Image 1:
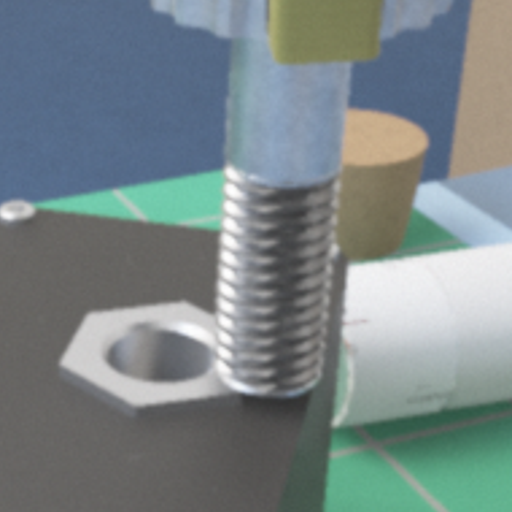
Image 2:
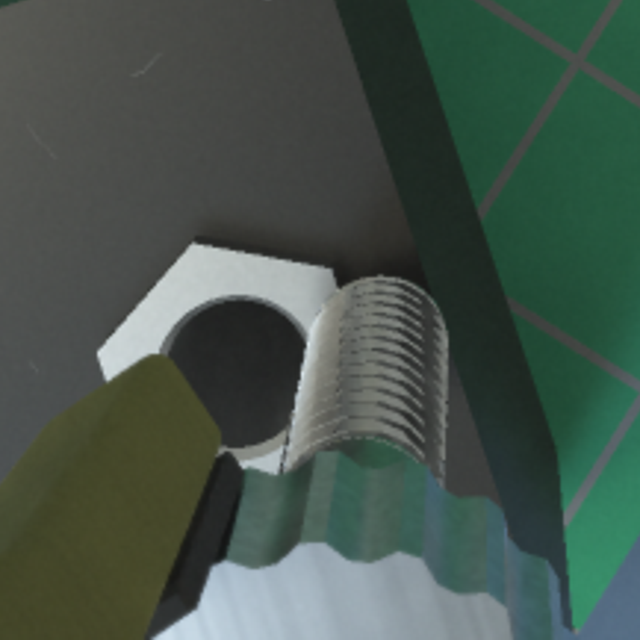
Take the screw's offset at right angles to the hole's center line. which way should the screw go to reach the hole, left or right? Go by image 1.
left
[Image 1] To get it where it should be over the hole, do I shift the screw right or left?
left
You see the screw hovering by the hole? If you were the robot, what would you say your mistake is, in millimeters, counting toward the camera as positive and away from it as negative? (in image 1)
+4 mm
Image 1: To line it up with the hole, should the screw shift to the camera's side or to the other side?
the other side
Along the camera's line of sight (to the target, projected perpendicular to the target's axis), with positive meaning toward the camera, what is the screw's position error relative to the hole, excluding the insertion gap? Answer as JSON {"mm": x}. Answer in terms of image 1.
{"mm": 4}
